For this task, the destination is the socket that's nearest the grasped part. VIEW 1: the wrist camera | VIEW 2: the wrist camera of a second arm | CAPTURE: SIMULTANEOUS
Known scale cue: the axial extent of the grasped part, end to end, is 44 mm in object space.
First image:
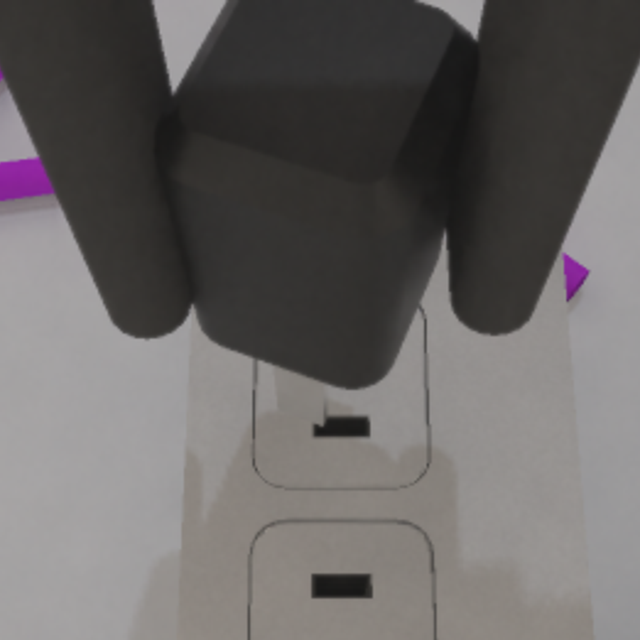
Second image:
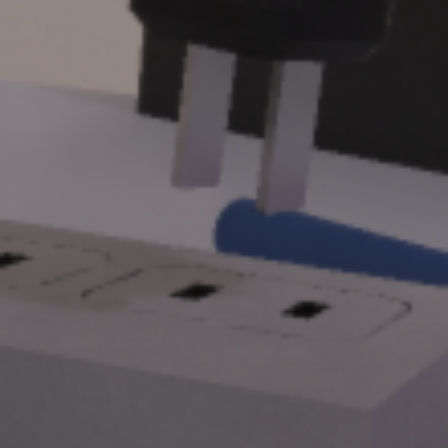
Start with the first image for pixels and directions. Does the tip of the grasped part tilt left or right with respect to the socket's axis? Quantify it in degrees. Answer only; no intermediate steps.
0.3 deg right
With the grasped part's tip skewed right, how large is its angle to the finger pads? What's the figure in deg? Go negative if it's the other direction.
0.0
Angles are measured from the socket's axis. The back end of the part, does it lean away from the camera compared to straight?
Yes
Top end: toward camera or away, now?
away
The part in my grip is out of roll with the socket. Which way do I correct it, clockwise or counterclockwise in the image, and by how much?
Counterclockwise, by 21.9°.
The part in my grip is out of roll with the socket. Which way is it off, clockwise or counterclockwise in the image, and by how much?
Clockwise, by 21.9°.
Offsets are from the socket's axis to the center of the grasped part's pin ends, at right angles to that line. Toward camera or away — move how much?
4 mm away from the camera.
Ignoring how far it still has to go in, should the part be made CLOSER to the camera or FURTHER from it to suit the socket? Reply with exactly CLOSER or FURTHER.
FURTHER
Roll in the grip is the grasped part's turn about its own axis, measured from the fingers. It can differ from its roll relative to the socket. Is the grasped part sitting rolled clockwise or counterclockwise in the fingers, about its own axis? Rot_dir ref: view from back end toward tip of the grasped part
Clockwise
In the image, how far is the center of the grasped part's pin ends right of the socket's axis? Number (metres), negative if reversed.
-0.003
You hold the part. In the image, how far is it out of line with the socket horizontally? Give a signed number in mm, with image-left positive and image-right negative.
+3 mm
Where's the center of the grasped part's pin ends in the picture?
[321, 374]
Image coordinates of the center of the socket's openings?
[340, 386]
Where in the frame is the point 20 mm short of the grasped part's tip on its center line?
[320, 273]
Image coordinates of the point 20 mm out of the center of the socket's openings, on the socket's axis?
[344, 305]
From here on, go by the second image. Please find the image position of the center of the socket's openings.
[250, 300]
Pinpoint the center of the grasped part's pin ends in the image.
[236, 199]
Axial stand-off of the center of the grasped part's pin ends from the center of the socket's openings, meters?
0.010 m
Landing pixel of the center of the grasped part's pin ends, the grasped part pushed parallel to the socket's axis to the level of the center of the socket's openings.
[228, 291]
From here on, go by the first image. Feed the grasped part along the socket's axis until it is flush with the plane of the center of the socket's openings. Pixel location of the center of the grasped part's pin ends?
[321, 409]
